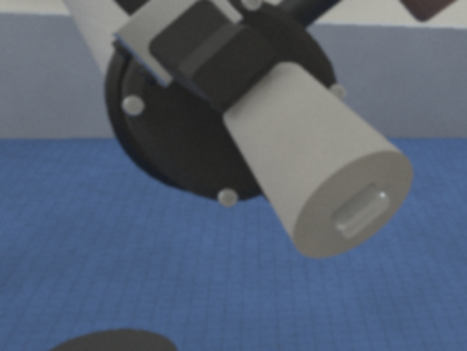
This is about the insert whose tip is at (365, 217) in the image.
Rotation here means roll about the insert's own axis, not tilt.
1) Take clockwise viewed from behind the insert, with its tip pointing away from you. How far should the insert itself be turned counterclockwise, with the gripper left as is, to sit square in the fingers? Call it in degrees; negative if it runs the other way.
-5

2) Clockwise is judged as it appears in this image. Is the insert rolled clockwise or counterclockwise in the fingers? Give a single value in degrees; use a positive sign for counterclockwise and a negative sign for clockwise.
-5
